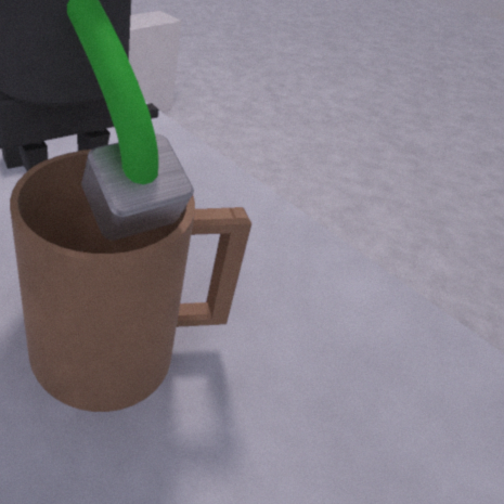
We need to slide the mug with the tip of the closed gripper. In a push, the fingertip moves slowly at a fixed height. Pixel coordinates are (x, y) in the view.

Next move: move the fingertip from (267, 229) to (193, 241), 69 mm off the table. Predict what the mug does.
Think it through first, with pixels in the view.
In the view, it goes mostly left.
The center of mass is at (112, 289). Projected to the push's height, it's at (114, 255).
The push's line passes through the center of mass.
Pushing left, through the center of mass, slides it with almost no turn.
Answer: It slides along with almost no turn.
